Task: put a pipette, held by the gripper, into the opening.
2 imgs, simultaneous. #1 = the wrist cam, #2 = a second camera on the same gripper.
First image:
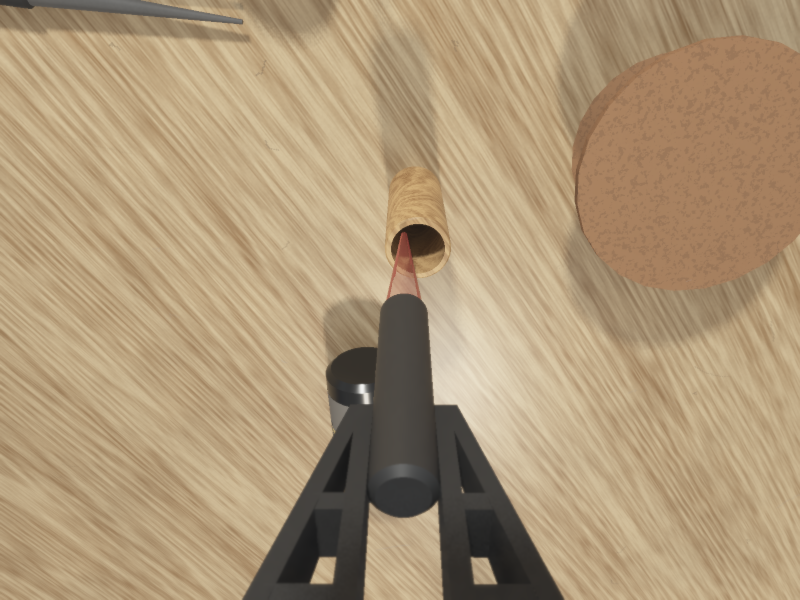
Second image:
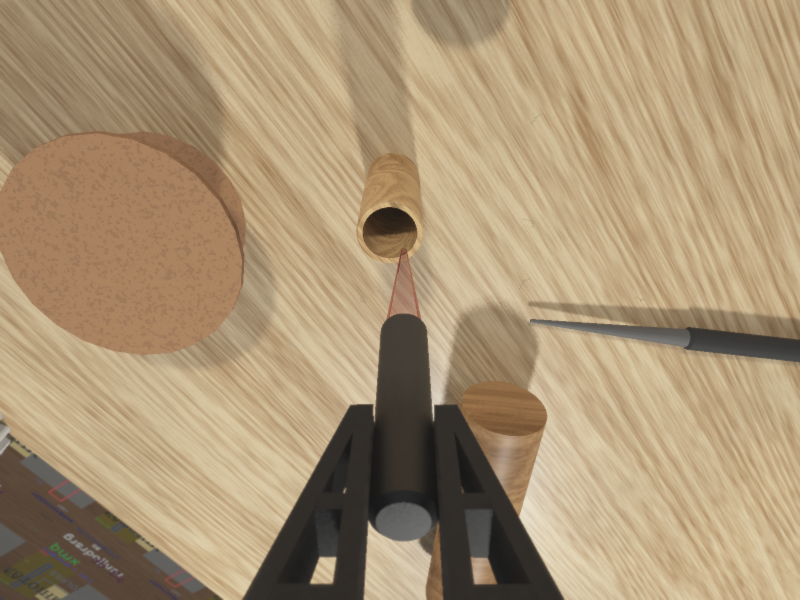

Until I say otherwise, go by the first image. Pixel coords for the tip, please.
[404, 235]
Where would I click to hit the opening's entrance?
[417, 249]
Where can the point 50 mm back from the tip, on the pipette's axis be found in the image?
[403, 350]
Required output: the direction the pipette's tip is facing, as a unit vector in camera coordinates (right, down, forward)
[0.00, -0.47, 0.88]
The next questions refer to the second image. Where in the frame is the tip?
[404, 250]
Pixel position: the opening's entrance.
[389, 233]
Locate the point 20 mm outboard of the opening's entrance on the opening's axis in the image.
[387, 268]
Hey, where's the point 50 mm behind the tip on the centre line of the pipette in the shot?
[403, 371]
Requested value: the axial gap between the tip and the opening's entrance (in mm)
1.1 mm
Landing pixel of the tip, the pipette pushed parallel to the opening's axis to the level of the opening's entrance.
[404, 249]
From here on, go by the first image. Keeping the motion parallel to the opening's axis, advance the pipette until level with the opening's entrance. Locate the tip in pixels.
[404, 233]
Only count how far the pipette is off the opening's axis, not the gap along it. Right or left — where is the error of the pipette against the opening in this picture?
Left
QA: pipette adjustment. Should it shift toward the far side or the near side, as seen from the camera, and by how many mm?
Far side, 4.2 mm
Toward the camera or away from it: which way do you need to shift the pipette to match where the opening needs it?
Away
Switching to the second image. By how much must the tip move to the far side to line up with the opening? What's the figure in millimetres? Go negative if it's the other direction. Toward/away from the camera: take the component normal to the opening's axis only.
-4.0
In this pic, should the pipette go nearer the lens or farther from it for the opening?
Nearer
